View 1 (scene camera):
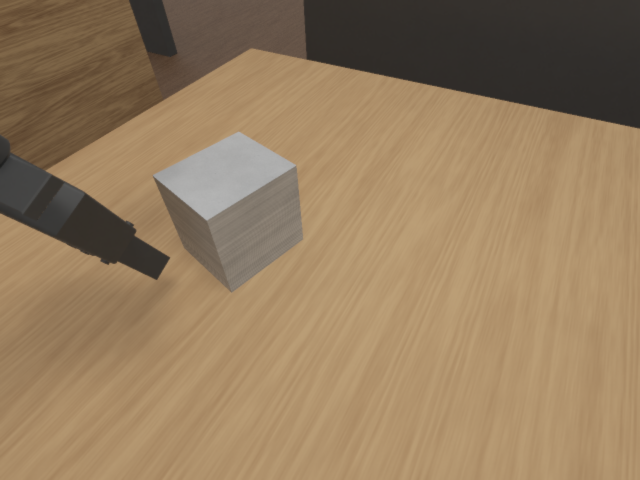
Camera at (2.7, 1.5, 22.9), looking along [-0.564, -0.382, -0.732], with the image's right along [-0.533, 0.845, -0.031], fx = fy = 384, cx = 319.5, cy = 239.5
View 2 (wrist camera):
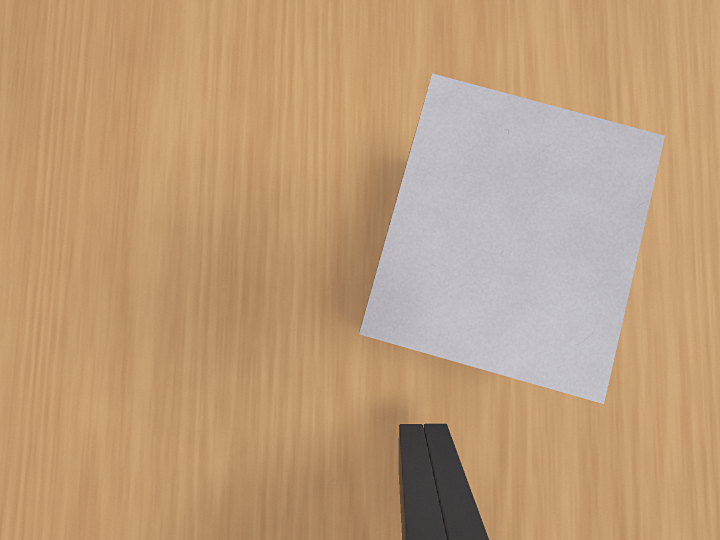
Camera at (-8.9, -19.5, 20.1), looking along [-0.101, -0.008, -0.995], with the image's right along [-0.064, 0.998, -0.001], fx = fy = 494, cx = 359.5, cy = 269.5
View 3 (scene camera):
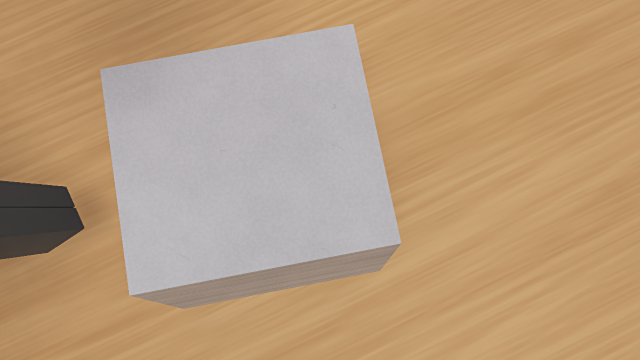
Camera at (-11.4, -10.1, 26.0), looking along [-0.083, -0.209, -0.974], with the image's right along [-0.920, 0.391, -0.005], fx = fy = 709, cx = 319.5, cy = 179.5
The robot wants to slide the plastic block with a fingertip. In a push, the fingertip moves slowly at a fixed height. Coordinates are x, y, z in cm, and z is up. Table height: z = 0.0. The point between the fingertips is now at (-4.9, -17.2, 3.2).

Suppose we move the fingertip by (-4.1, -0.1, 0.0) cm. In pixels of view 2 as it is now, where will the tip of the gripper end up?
(424, 321)

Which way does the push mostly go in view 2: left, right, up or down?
up

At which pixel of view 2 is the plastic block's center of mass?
(480, 252)

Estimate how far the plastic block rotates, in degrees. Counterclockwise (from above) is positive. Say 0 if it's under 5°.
-8

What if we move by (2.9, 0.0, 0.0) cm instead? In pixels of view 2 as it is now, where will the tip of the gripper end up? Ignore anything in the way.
(417, 538)

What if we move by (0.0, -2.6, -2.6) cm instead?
(347, 424)

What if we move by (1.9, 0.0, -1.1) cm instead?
(415, 493)

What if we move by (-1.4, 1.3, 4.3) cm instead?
(500, 436)

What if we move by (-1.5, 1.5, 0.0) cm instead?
(470, 401)

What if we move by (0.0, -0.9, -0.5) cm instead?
(395, 441)
